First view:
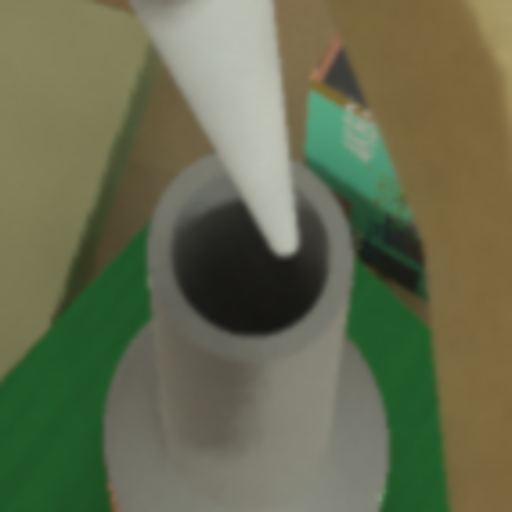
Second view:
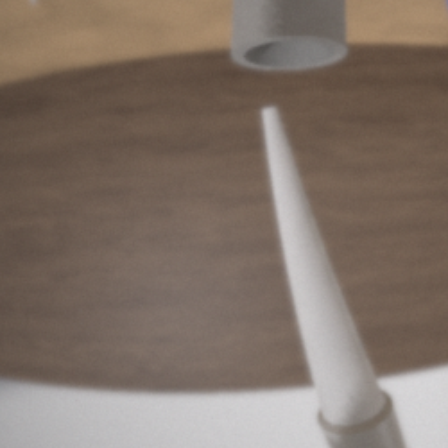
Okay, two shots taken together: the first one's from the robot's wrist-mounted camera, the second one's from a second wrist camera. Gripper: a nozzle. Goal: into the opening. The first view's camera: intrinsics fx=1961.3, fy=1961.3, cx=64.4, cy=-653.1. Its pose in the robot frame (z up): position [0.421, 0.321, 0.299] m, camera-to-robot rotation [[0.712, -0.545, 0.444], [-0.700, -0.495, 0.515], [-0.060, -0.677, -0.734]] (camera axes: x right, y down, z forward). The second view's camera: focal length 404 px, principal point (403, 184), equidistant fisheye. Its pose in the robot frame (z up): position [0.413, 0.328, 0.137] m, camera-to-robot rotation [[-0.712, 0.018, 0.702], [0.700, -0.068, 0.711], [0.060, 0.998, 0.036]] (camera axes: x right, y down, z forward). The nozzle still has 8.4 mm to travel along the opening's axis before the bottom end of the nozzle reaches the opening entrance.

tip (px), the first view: (284, 241)
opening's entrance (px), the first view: (250, 251)
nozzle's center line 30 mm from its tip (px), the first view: (227, 65)
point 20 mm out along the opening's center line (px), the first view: (252, 166)
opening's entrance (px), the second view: (289, 55)
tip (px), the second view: (269, 108)
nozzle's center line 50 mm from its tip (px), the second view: (351, 401)
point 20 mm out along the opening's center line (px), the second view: (294, 186)
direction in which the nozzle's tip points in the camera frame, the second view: [-0.21, -0.97, -0.13]
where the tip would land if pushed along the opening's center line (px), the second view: (269, 53)
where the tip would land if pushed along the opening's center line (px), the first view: (282, 274)

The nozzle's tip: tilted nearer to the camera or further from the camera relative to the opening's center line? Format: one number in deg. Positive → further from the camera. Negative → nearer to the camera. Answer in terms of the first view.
-4

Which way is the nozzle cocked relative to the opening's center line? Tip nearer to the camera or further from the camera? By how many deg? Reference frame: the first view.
nearer, 4°

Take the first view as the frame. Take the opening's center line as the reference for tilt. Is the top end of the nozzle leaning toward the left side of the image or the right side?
Left side

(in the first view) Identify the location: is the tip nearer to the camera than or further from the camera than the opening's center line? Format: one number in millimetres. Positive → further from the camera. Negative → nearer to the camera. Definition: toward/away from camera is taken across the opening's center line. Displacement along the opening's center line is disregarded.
-2
